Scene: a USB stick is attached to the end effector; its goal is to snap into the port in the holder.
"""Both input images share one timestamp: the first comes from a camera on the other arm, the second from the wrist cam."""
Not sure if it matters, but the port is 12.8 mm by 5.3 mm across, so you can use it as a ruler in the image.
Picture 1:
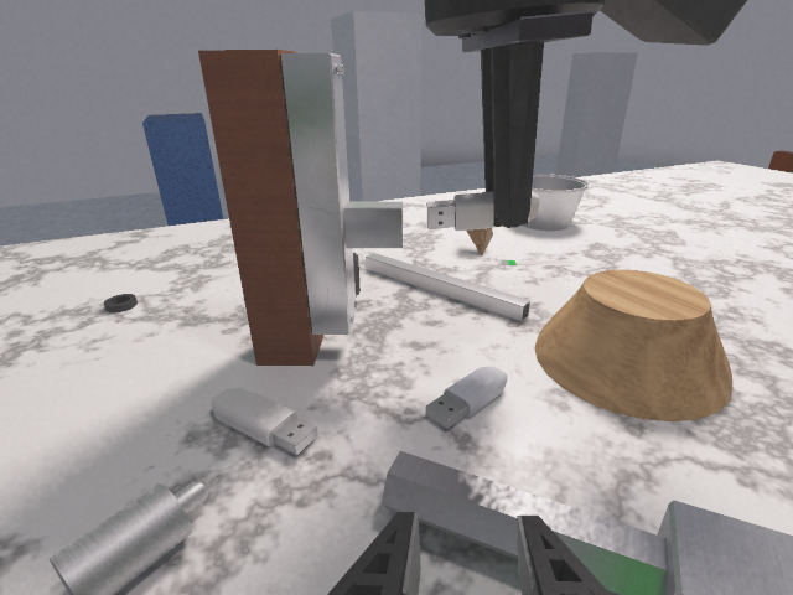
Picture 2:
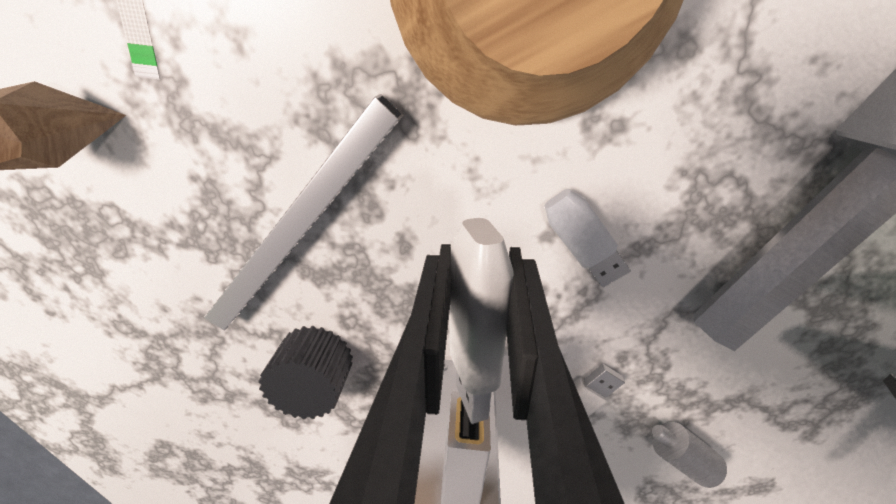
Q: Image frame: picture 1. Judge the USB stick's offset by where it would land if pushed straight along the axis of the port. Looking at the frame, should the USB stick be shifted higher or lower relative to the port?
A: Lower
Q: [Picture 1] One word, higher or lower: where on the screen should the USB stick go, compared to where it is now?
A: lower
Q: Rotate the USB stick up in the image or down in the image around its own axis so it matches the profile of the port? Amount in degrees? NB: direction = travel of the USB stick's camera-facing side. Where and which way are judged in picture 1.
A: up, 21°
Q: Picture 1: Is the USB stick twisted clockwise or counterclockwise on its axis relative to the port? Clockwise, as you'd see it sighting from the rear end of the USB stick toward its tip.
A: counterclockwise
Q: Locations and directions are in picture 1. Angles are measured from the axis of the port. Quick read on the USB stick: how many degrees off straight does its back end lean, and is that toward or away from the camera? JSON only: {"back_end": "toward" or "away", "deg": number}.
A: {"back_end": "away", "deg": 2}
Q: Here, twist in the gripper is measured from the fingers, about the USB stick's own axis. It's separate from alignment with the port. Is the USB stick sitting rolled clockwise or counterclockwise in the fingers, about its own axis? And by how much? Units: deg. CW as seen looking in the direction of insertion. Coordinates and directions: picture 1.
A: counterclockwise, 21°
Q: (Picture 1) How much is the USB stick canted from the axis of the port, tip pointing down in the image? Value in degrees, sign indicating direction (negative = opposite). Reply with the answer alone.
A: +5
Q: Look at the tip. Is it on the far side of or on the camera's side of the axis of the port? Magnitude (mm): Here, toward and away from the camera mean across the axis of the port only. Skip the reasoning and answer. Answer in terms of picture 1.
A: camera's side, 0.6 mm
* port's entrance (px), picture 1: (402, 224)
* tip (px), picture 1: (427, 216)
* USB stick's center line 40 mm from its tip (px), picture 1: (518, 207)
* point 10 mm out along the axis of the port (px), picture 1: (425, 224)
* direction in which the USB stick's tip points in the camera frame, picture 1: [-1.00, 0.09, 0.00]
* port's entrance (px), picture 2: (469, 418)
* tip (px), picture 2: (471, 401)
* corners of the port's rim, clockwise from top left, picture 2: (460, 399), (479, 401), (479, 440), (458, 438)
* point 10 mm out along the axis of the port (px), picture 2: (473, 392)
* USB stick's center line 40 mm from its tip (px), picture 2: (480, 266)
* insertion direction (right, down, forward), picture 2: [-0.08, 0.88, 0.48]
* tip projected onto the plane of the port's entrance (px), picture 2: (467, 430)
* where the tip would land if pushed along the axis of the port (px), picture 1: (402, 216)
